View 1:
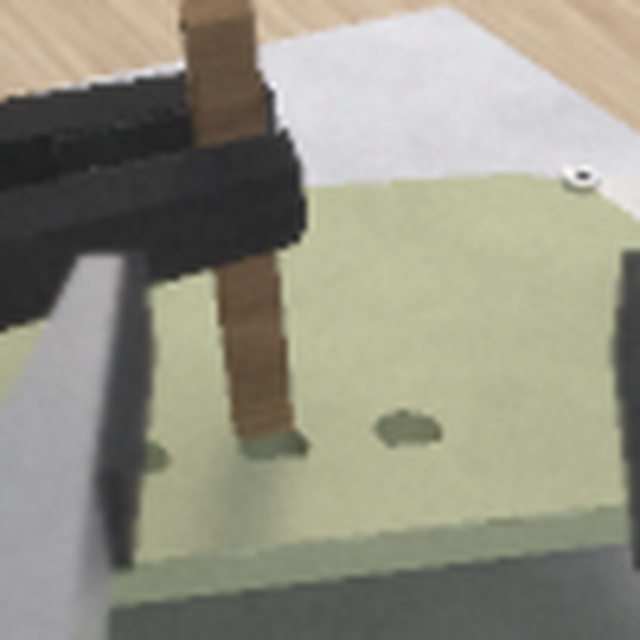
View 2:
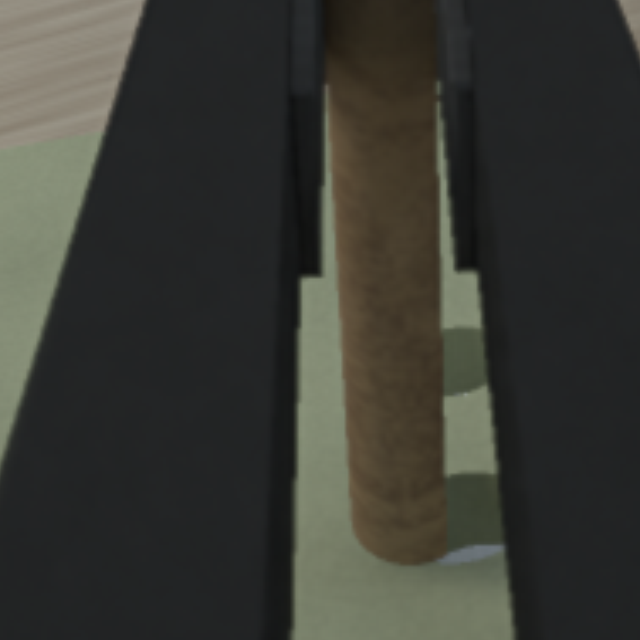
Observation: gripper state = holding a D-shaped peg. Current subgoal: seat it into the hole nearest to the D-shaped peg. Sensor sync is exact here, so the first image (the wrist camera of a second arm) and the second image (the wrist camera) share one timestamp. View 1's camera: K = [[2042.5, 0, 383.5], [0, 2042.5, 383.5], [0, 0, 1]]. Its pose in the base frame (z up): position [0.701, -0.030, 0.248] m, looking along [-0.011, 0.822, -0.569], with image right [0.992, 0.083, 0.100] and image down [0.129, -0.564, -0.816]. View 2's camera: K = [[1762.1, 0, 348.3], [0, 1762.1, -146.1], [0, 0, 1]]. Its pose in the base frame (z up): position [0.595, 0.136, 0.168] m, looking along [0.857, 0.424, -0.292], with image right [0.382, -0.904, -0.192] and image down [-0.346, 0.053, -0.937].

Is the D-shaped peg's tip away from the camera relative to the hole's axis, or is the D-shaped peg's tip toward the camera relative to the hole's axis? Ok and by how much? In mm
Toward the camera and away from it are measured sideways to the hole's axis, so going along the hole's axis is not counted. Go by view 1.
3.1 mm away
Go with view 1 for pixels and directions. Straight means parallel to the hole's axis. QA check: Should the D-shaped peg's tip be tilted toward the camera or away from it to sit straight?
The tip should be tilted 11.6° toward the camera.
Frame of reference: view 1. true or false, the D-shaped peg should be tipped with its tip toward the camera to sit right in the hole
true
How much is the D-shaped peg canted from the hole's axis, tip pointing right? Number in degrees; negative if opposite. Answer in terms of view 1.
7.5
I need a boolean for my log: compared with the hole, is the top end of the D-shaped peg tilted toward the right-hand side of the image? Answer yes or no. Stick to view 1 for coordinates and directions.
no
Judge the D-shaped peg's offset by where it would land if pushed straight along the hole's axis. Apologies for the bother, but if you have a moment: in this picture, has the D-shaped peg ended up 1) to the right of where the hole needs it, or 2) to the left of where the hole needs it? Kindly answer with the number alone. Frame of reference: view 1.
2
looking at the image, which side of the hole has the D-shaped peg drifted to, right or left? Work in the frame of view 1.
left
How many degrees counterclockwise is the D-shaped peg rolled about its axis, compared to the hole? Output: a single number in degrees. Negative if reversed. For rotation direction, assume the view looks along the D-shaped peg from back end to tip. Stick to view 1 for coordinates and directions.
0.0
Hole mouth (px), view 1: (274, 445)
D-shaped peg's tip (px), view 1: (263, 423)
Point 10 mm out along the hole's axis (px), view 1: (279, 382)
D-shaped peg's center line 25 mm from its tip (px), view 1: (247, 285)
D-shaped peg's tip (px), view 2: (410, 516)
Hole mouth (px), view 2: (462, 516)
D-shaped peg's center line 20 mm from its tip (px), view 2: (402, 291)
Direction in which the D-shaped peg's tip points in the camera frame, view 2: [0.04, 0.88, 0.47]
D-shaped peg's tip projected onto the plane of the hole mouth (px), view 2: (413, 529)
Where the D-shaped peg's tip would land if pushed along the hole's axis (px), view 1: (263, 430)
